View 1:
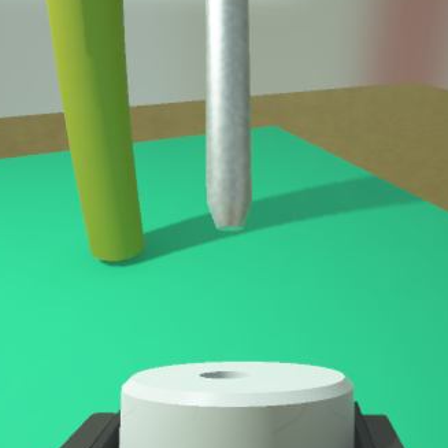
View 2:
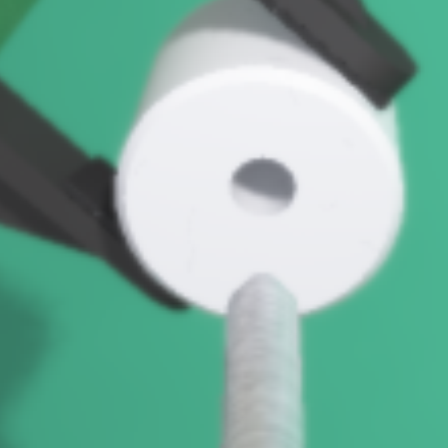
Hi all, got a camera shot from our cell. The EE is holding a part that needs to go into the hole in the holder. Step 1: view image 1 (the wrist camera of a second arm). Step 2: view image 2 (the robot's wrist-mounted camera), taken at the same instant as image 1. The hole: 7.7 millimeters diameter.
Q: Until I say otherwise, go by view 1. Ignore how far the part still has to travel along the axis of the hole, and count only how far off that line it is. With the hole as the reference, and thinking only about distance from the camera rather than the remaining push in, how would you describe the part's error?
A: Further from the camera than the target

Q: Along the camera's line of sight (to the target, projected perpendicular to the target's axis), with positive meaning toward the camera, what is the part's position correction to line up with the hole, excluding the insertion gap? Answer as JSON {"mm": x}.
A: {"mm": 1.3}

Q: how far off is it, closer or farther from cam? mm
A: farther, 1.3 mm

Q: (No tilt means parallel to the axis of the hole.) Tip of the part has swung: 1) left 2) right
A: 2

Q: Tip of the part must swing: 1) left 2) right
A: 1

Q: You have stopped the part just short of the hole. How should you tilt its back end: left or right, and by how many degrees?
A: Right, 2°

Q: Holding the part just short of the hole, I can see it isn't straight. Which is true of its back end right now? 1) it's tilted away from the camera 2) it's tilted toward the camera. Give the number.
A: 1

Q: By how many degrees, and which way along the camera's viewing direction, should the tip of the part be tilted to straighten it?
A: 2° away from the camera
